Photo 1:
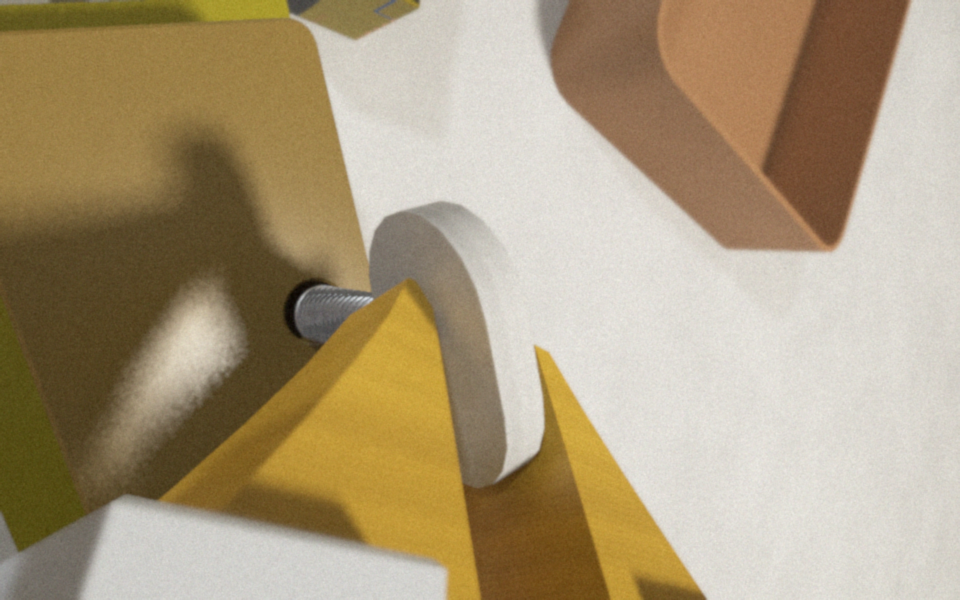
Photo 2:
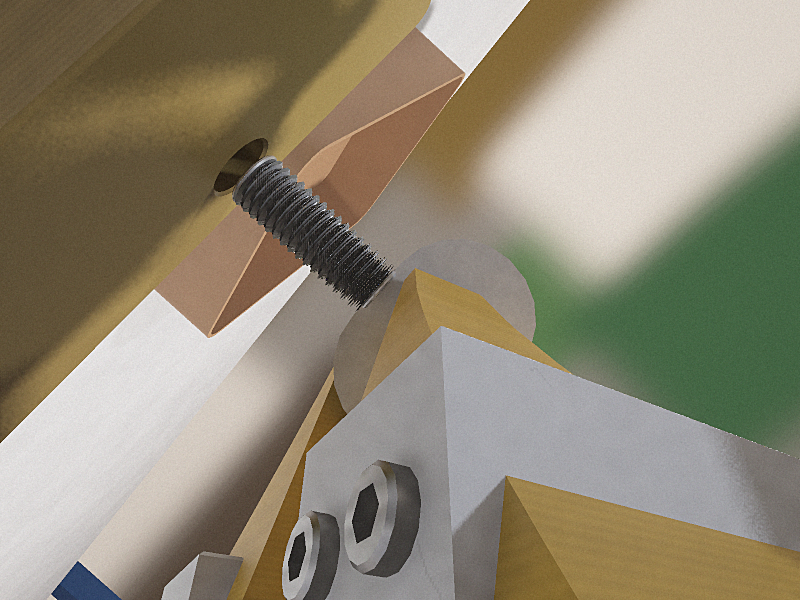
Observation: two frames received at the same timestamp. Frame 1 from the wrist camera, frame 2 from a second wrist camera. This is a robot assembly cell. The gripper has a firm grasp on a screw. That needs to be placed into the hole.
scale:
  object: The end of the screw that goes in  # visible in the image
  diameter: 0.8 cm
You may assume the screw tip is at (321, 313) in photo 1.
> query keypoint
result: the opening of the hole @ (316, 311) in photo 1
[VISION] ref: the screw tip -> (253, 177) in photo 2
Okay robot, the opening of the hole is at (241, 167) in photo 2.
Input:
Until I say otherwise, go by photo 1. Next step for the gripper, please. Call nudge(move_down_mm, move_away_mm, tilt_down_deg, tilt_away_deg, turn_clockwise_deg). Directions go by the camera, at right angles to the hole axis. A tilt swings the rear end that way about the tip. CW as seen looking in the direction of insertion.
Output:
nudge(0.0, 0.1, 0, 0, 0)

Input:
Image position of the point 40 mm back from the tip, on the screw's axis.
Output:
(511, 360)

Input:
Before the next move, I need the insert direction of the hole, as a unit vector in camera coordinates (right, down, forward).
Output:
[-0.61, -0.09, 0.79]

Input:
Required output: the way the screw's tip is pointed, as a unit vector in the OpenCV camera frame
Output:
[-0.61, -0.09, 0.79]

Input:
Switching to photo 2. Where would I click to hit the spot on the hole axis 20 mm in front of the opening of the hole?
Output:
(358, 274)

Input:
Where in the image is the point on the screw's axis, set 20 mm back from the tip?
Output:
(369, 284)

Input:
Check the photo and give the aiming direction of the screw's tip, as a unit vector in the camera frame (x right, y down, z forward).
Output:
[-0.74, -0.67, -0.02]

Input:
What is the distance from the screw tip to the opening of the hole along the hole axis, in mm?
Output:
1.9 mm

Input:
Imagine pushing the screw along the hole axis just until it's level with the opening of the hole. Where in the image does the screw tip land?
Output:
(241, 167)

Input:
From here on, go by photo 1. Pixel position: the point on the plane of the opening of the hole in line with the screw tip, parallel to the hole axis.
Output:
(315, 311)
